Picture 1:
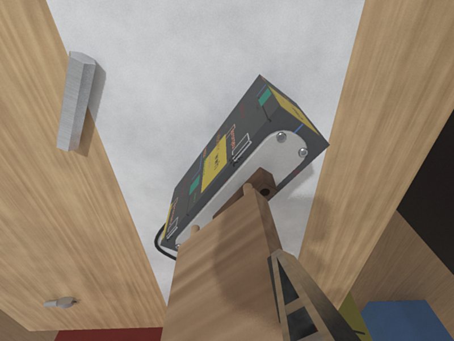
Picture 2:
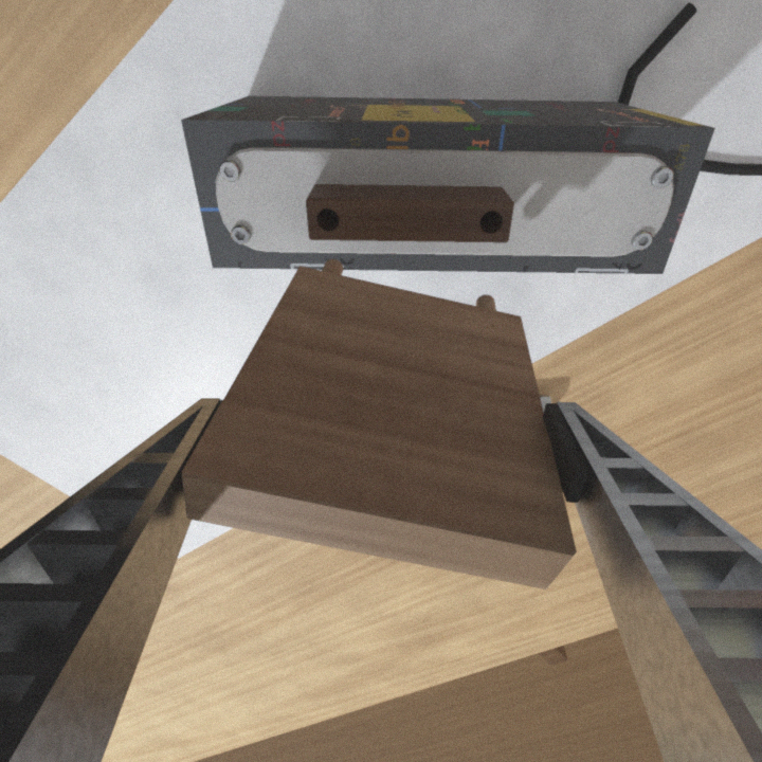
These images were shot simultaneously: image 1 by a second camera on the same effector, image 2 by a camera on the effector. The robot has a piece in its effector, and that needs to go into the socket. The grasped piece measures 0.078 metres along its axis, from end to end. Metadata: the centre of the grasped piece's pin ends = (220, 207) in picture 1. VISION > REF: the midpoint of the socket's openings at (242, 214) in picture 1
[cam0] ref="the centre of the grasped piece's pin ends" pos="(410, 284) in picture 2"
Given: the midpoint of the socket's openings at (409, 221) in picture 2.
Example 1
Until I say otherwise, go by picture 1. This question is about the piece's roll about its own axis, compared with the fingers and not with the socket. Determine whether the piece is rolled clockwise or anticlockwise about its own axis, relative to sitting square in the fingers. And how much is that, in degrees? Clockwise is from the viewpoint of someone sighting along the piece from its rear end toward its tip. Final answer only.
Clockwise, 11°
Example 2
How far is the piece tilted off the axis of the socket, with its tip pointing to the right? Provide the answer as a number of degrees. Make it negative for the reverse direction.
-1
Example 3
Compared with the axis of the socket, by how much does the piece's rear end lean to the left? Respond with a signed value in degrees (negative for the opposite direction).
-1
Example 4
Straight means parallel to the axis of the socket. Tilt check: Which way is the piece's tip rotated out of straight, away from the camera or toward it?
The tip is rotated 6° away from the camera.
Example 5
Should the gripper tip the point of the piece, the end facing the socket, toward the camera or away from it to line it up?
Toward the camera
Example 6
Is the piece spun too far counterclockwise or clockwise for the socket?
Clockwise
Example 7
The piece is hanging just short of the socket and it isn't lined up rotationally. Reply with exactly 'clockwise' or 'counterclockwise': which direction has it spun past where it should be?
clockwise
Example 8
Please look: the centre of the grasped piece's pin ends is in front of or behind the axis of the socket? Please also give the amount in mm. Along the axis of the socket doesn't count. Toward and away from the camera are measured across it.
In front, 9.3 mm
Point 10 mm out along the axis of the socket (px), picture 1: (243, 227)
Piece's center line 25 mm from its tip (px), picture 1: (220, 241)
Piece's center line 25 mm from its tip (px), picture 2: (403, 334)
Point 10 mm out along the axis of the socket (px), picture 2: (410, 234)
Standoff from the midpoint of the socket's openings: 3.0 mm
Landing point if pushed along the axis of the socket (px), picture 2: (410, 280)
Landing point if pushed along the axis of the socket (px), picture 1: (220, 204)
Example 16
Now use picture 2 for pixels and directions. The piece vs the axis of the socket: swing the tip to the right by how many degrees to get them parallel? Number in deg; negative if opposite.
-5
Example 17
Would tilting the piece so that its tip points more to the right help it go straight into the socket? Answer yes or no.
no
